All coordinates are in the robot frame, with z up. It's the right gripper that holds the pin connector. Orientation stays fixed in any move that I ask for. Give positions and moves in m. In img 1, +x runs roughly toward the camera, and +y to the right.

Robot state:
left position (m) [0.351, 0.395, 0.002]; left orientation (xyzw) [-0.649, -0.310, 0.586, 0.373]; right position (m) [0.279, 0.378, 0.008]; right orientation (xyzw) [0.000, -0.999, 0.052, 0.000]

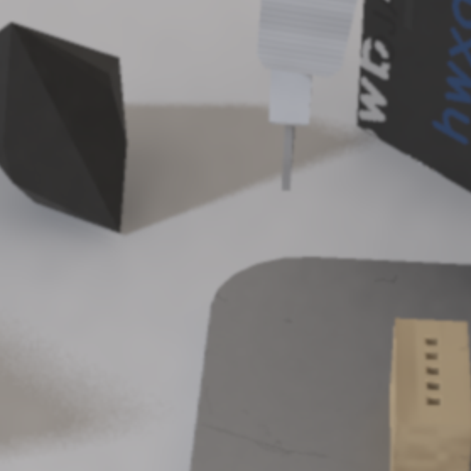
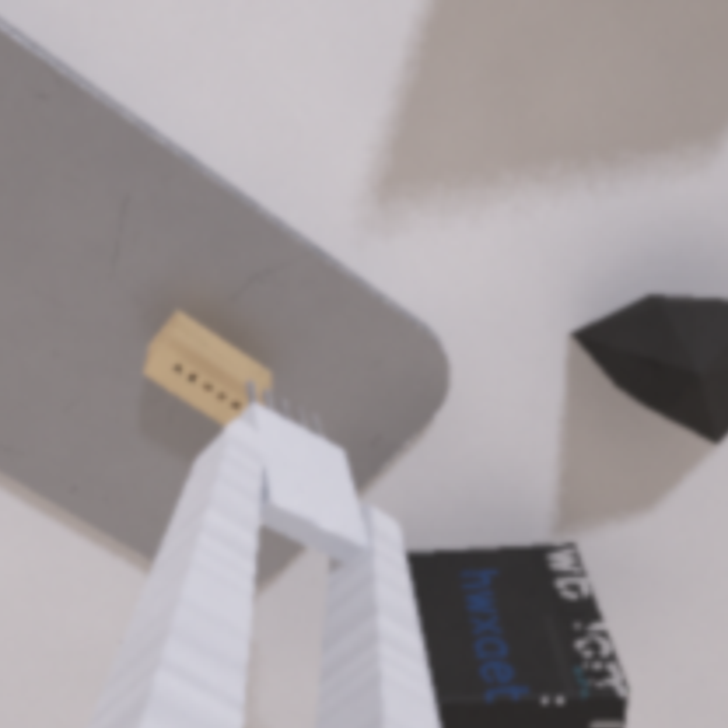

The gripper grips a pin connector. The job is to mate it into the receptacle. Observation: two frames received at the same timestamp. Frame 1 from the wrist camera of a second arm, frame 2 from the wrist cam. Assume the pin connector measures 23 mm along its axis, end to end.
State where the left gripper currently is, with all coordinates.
[0.351, 0.395, 0.002]

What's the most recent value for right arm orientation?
[0.000, -0.999, 0.052, 0.000]

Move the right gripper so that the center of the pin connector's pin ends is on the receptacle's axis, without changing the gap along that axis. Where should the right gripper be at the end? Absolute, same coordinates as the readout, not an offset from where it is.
[0.281, 0.393, 0.008]
